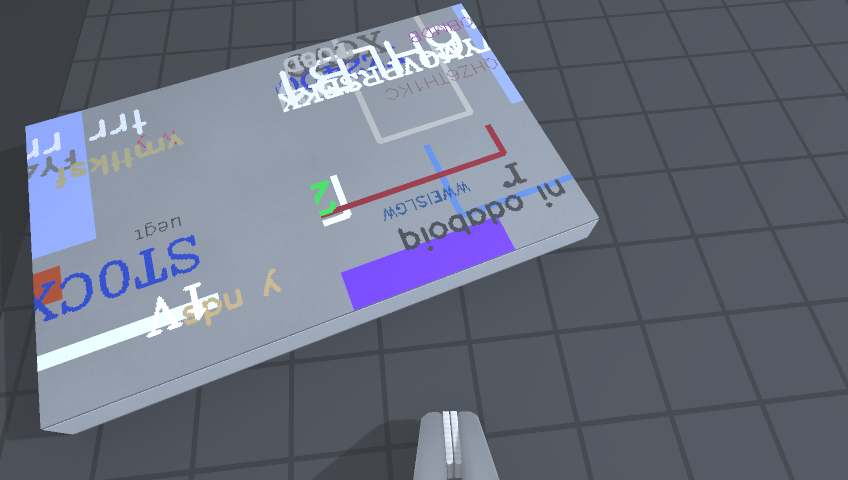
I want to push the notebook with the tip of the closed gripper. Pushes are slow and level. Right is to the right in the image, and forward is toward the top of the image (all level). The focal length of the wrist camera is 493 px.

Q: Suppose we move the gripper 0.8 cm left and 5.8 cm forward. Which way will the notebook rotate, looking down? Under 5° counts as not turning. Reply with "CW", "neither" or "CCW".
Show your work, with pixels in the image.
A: The push goes from (449, 418) to (418, 207).
In the image, it goes mostly up.
The center of mass is at (301, 181).
The push's line passes right of the center of mass.
Pushing up, right of the center of mass, turns it counterclockwise.
Answer: CCW
